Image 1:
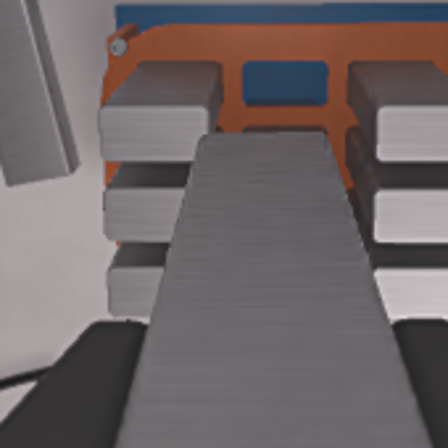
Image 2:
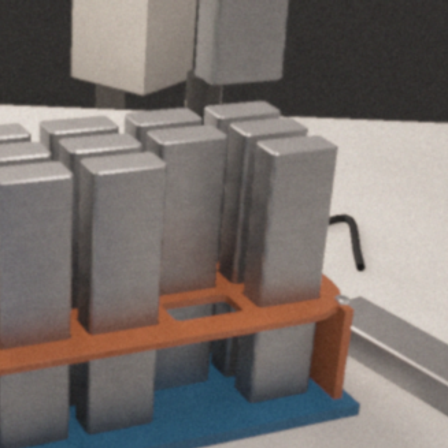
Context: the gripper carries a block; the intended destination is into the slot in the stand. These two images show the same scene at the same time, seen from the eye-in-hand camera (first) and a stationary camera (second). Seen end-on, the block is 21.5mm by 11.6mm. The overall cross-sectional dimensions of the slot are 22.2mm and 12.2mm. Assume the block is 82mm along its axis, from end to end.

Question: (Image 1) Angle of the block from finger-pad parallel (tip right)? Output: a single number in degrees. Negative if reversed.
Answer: 0
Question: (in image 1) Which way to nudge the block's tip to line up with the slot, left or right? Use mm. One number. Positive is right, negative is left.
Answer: +5.6
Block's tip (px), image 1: [263, 165]
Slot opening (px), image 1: [285, 84]
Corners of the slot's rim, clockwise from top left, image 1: [241, 60], [329, 60], [328, 107], [241, 107]
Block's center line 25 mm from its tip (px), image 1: [265, 222]
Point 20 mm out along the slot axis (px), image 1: [287, 101]
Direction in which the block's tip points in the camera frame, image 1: [0.02, -0.23, 0.97]
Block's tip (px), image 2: [238, 76]
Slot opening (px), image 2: [201, 307]
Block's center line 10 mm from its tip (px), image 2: [240, 40]
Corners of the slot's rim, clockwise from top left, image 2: [159, 303], [225, 293], [244, 310], [176, 321]
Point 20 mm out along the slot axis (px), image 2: [206, 245]
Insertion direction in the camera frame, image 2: [-0.05, 0.88, 0.46]
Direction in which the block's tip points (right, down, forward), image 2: [-0.04, 0.89, 0.46]
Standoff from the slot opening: 69.2 mm
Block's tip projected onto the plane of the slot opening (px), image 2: [219, 305]
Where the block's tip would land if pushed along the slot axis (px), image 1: [263, 83]
